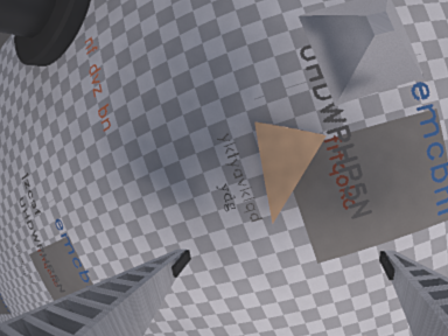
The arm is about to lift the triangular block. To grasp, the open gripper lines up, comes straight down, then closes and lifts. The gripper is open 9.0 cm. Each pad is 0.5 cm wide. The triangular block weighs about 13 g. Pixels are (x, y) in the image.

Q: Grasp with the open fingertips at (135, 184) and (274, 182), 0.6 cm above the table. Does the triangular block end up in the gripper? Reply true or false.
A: false
